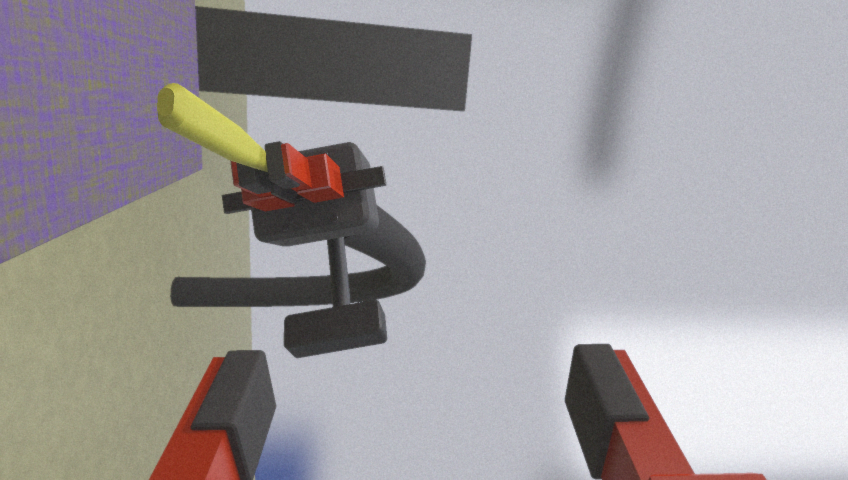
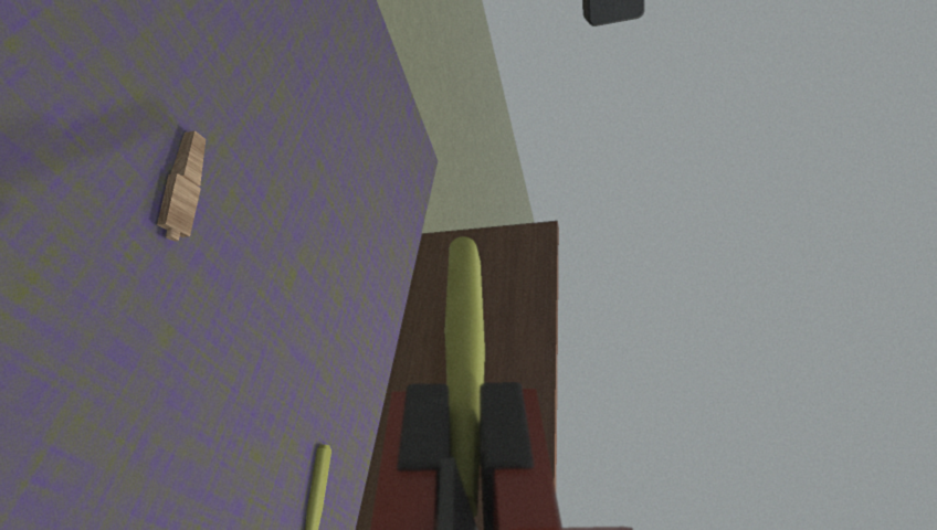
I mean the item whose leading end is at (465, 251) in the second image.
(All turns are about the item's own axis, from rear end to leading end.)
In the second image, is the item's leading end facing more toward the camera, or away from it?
away

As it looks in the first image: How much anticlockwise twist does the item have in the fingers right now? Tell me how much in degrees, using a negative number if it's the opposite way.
-12

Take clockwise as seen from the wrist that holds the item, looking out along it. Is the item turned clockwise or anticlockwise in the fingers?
anticlockwise
